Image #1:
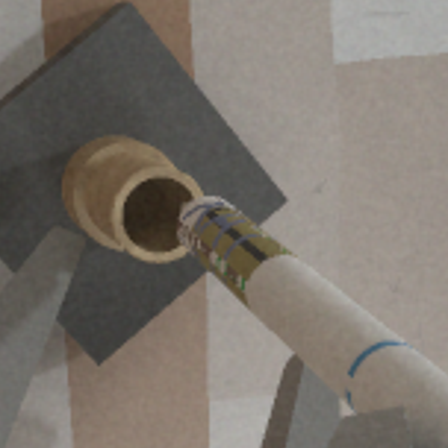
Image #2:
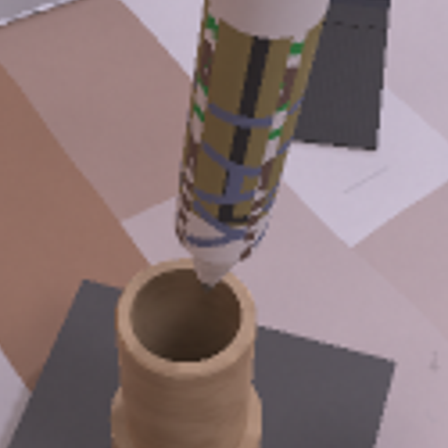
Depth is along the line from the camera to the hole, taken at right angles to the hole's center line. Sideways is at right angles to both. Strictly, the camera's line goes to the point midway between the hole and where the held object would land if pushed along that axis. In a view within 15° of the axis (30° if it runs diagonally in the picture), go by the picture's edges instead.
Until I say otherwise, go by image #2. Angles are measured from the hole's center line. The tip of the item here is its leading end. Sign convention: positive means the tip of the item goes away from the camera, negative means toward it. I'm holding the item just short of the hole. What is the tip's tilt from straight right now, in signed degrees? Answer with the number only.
4
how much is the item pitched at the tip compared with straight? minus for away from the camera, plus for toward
-4°
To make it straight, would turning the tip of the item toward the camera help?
Yes
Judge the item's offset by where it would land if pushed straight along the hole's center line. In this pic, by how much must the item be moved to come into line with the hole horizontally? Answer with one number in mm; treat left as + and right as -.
+2.5 mm
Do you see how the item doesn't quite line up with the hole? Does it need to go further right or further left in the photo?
It needs to go further left.
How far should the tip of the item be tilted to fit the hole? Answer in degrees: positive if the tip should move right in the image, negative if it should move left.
+5°
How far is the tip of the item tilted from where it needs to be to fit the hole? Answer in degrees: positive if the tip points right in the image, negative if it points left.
-5°
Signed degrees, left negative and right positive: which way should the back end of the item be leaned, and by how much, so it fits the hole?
-5°
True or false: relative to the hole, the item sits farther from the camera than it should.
True
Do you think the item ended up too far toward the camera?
No
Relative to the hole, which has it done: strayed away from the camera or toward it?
away
